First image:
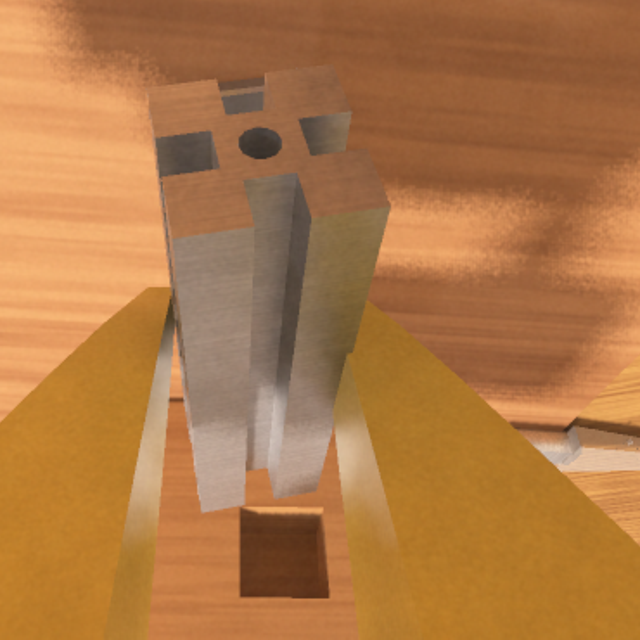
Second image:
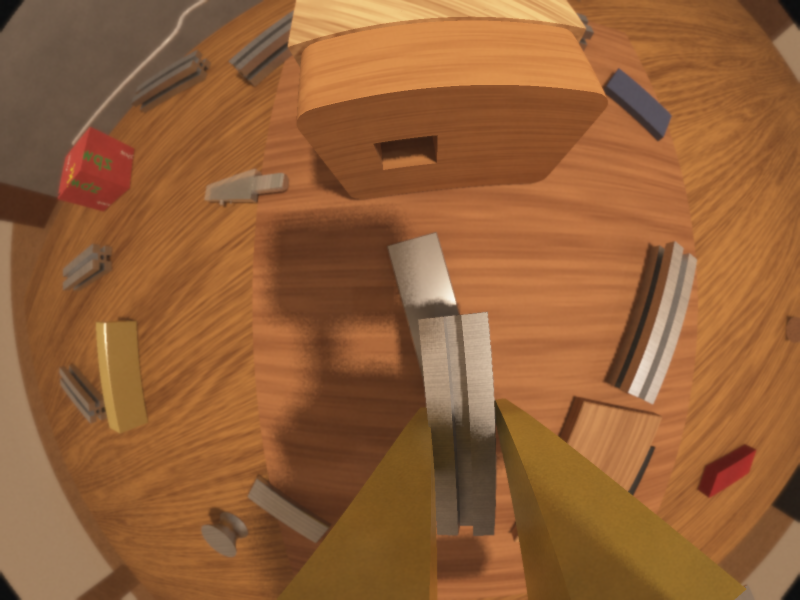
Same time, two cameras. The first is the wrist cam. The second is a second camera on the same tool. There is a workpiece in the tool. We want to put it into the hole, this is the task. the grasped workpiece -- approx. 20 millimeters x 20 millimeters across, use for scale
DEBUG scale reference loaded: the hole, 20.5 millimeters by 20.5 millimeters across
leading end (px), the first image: (247, 446)
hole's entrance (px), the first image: (283, 550)
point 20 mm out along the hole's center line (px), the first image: (287, 521)
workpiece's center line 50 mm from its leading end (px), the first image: (254, 294)
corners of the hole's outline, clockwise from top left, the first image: (239, 506), (323, 507), (329, 598), (239, 597)
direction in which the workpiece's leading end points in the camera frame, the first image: [0.01, 0.62, 0.79]
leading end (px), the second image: (456, 315)
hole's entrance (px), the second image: (407, 153)
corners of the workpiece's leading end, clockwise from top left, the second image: (418, 319), (431, 317), (487, 311), (487, 312)
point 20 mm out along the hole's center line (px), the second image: (414, 206)
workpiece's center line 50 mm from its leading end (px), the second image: (466, 460)
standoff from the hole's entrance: 56.6 mm
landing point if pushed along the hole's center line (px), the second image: (434, 151)
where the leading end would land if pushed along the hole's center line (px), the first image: (243, 546)
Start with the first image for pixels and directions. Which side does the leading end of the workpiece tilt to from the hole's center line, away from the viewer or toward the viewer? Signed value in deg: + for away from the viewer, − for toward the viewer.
2
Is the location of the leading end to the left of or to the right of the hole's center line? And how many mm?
left, 9.2 mm
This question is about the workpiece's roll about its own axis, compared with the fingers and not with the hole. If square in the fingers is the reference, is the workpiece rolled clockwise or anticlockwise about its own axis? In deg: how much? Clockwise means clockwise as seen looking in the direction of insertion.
anticlockwise, 11 degrees
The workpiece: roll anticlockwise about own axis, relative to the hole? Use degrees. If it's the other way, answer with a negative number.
11
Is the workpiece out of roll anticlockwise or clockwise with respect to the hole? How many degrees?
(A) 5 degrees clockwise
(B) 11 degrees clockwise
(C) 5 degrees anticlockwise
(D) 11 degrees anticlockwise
D
